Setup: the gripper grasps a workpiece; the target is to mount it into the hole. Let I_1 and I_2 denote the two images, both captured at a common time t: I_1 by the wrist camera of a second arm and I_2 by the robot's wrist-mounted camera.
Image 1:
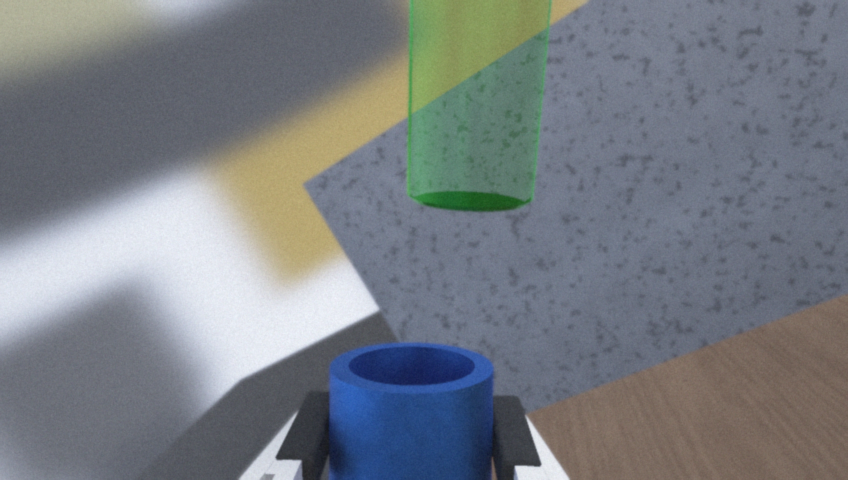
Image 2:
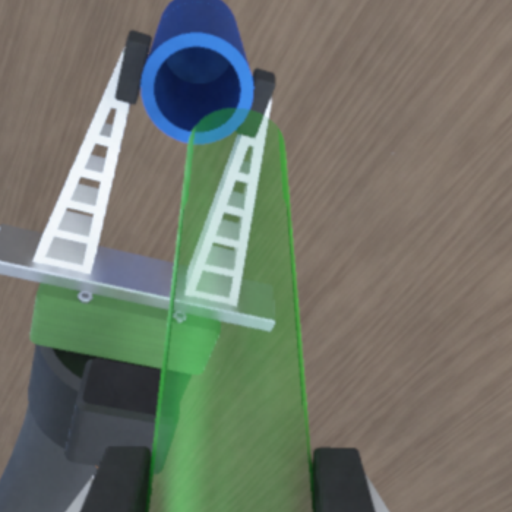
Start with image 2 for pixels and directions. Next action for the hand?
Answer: Tilt the workpiece's rear end 4 degrees right and 14 degrees closer to the camera, pivoting on its leading end. Shift the workpiece 9 mm left and 6 mm closer to the camera. Then guide it straight in.
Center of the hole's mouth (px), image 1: (412, 363)
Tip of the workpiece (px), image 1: (469, 200)
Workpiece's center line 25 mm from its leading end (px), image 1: (476, 52)
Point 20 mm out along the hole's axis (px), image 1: (413, 258)
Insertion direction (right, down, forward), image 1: [-0.01, 1.00, 0.02]
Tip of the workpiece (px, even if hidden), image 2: (236, 147)
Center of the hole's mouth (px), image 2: (197, 90)
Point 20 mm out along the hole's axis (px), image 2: (197, 113)
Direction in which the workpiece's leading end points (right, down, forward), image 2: [-0.01, -0.67, 0.74]
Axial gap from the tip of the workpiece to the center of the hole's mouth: 31 mm
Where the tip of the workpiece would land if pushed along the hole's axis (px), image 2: (230, 108)
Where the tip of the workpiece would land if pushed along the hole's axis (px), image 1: (466, 367)
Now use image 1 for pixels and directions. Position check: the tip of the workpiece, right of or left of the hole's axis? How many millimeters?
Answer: Right, 10 mm
